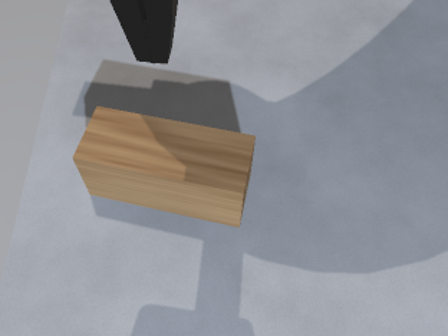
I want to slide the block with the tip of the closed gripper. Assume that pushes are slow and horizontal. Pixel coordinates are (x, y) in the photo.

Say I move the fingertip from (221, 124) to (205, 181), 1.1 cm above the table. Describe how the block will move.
It slides, and turns clockwise by about 25° (seen from above).
